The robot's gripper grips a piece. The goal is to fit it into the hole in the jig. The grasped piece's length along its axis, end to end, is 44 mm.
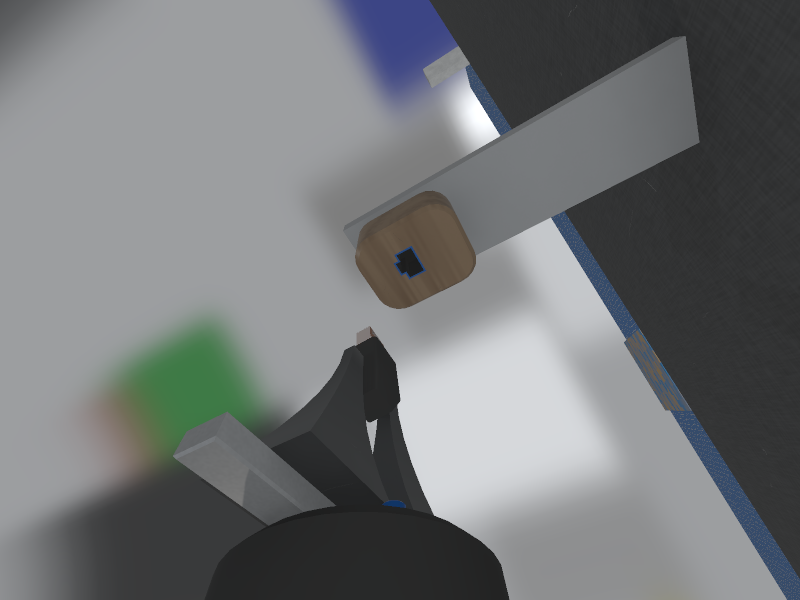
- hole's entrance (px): (410, 262)
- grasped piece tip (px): (370, 339)
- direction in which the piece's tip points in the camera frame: [-0.09, -0.42, 0.90]
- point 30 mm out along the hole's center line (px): (414, 298)
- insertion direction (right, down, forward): [-0.04, -0.51, 0.86]
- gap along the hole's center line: 13 mm
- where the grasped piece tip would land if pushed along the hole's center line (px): (371, 322)
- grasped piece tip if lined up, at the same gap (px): (412, 276)
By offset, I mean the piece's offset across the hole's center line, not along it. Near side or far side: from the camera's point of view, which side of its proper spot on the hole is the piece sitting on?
Far side
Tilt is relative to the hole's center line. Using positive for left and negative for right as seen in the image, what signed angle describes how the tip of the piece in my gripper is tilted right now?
3°
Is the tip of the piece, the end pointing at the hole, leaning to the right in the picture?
No
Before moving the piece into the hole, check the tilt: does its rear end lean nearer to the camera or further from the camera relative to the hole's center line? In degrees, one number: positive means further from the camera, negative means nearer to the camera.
-6
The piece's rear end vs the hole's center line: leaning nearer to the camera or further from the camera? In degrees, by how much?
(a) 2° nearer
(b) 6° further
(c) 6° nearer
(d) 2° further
c
